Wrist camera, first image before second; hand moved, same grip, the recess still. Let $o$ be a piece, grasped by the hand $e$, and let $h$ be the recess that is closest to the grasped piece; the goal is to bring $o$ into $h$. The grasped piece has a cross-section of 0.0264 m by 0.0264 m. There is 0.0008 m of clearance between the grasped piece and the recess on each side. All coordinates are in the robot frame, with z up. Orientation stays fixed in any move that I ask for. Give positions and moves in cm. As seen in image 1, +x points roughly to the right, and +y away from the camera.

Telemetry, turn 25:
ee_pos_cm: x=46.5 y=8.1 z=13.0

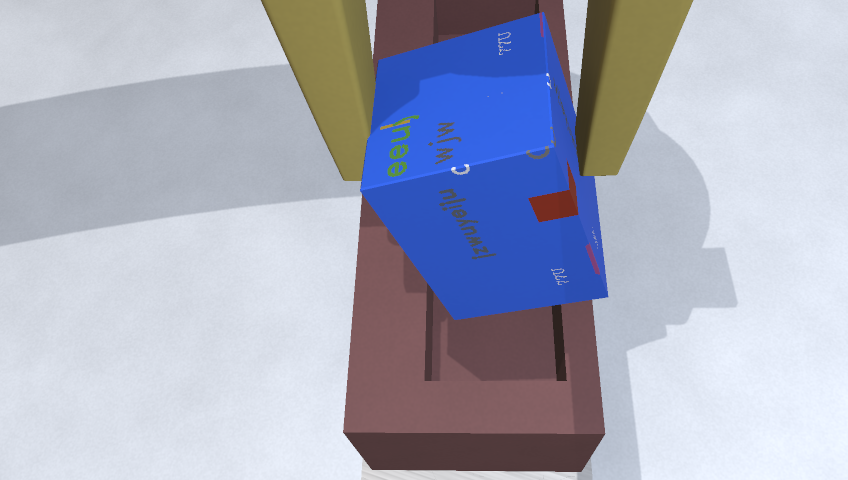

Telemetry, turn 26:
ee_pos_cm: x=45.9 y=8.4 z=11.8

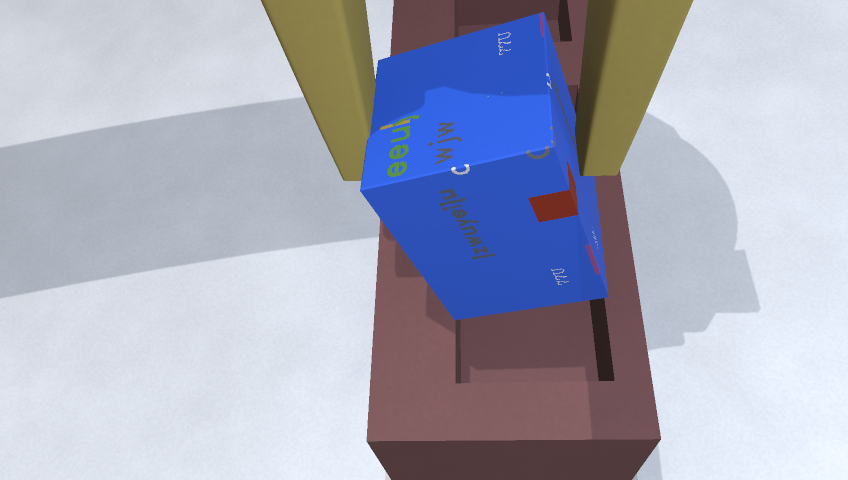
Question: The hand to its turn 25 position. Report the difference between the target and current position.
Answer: x=0.6 y=-0.3 z=1.2
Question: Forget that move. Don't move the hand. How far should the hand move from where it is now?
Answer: x=0.0 y=0.0 z=0.0
